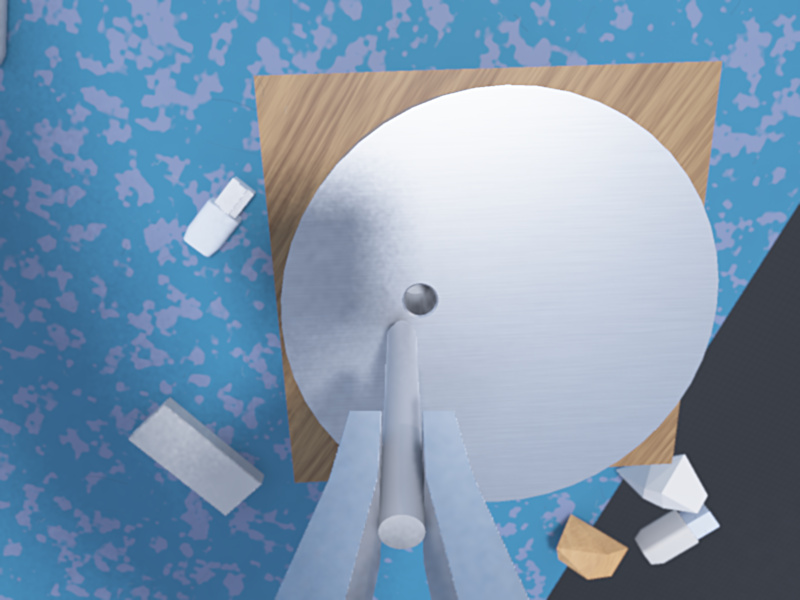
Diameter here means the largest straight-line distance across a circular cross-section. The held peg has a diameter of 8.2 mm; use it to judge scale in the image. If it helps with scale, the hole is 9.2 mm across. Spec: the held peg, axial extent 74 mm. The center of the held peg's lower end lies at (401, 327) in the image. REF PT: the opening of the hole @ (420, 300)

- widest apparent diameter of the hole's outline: 33 px
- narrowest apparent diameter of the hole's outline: 31 px
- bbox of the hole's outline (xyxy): [404, 285, 436, 315]
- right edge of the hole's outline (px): (436, 297)
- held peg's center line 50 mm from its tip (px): (401, 443)
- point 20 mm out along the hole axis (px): (425, 326)
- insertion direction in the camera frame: [-0.04, -0.31, 0.95]
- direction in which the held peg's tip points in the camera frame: [0.00, -0.44, 0.90]

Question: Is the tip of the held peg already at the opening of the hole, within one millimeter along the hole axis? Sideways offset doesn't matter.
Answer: yes
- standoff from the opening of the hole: 0.0005 m
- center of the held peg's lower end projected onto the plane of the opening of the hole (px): (401, 327)
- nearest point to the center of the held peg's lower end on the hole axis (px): (420, 301)

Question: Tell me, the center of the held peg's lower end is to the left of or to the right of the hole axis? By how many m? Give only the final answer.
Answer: left, 0.0063 m

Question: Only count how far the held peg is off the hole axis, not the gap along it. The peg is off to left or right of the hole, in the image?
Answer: Left

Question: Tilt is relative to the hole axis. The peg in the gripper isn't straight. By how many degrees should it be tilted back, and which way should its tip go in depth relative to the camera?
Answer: 7.4°, tip away from the camera

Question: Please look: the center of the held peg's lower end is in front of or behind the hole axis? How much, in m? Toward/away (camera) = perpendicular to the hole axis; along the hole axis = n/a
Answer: behind, 0.0069 m

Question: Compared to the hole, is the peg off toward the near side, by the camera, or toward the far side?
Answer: Toward the far side, 6.9 mm.
